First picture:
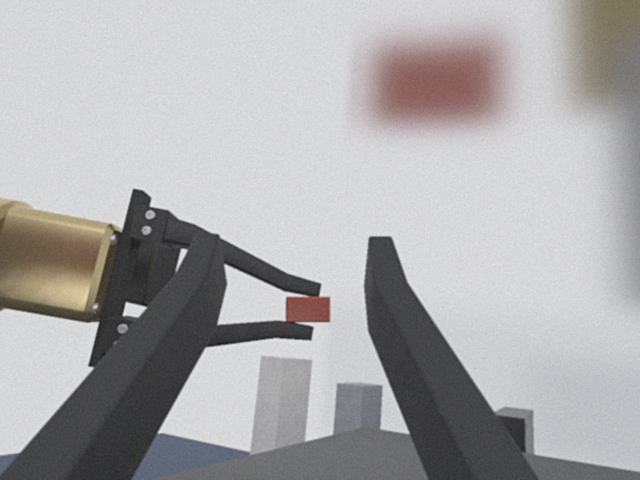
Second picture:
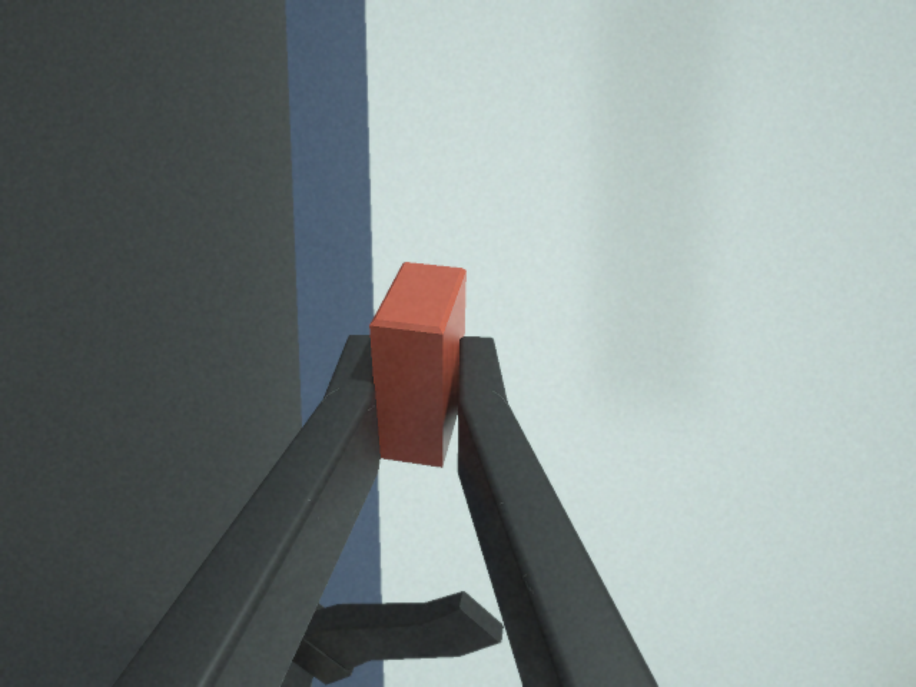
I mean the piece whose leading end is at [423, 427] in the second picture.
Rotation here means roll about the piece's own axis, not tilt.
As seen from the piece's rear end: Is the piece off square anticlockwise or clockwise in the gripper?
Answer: clockwise
